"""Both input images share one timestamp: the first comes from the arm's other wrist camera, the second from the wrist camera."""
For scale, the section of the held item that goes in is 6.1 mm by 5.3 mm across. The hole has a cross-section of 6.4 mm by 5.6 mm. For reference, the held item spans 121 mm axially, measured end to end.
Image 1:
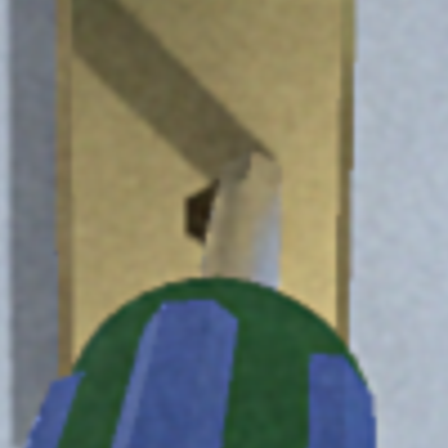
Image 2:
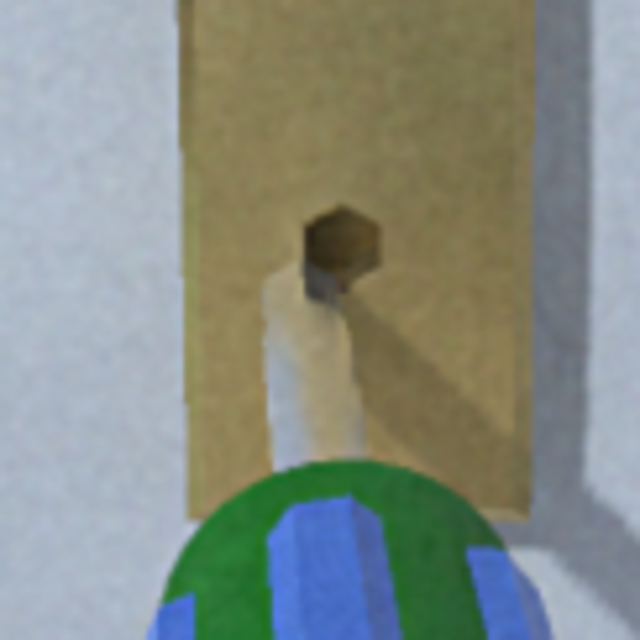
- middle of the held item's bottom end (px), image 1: [252, 181]
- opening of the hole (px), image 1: [217, 217]
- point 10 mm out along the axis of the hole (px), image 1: [222, 259]
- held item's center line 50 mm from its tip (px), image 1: [220, 405]
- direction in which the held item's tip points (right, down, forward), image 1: [0.10, -0.12, 0.99]
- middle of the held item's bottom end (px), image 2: [300, 295]
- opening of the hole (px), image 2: [341, 248]
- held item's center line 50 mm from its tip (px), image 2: [338, 601]
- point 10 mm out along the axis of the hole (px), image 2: [335, 284]
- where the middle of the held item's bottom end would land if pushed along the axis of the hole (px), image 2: [301, 293]
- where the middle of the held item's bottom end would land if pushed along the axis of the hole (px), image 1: [252, 179]
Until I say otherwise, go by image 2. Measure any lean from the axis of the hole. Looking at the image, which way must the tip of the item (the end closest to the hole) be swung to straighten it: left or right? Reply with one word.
right
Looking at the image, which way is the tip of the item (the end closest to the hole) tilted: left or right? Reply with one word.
left
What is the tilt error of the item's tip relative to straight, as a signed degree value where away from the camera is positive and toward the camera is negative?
-2°
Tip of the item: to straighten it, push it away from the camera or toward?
Away
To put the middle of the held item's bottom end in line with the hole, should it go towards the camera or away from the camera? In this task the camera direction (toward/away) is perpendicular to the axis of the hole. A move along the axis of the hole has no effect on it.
towards
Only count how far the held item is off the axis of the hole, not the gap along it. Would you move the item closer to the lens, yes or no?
Yes
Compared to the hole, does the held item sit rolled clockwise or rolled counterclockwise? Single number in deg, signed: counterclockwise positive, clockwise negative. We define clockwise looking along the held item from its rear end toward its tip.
0
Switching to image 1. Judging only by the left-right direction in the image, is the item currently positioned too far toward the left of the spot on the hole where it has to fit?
No
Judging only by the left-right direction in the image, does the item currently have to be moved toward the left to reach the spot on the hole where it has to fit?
Yes
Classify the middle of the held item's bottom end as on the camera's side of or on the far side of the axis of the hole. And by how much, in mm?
camera's side, 3.0 mm
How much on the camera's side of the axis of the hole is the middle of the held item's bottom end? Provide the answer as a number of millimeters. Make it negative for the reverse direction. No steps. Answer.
3.0
